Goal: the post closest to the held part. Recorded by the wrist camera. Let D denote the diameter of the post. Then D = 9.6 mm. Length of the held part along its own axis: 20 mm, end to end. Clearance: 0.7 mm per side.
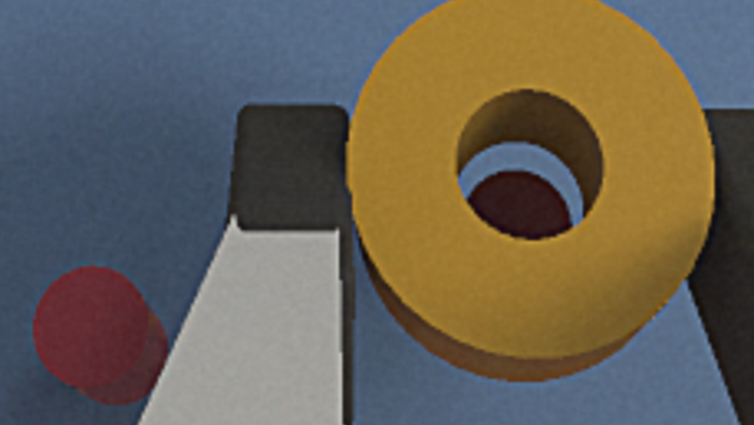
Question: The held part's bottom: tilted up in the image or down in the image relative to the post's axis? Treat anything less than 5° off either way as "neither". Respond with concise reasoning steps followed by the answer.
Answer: Bottom at (517, 209)
10 mm back along its center line: (523, 187)
If it were straight, that would be at (530, 188)
The difference has a component of 1.9 px up in the image
At about 13.08 px/mm, that's 1.9 / 13.08 = 0.1 mm
Its upper end leans asin(0.1 / 10) = 1° that way, so its bottom points down in the image
Answer: neither
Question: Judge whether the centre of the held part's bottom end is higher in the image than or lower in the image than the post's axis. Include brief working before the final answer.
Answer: Bottom at (517, 209), post at (516, 226)
Gap along the axis ≈ 5.2 mm
Pushed straight on, it lands at (511, 218)
Its miss has a component of 7.9 px up in the image
Scale that way ≈ 12.05 px/mm
Offset = 7.9 / 12.05 = 0.7 mm
Answer: Higher
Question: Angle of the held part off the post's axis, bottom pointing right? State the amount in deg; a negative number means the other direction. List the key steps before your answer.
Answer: Bottom at (517, 209)
10 mm back along its center line: (523, 187)
If it were straight, that would be at (530, 188)
The difference has a component of 7.0 px left
At about 12.72 px/mm, that's 7.0 / 12.72 = 0.6 mm
Its upper end leans asin(0.6 / 10) = 3° that way, so its bottom points right
Answer: 3
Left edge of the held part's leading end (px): (355, 210)
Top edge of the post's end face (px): (514, 169)
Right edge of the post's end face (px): (572, 226)
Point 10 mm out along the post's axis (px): (529, 208)
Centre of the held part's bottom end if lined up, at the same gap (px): (522, 217)
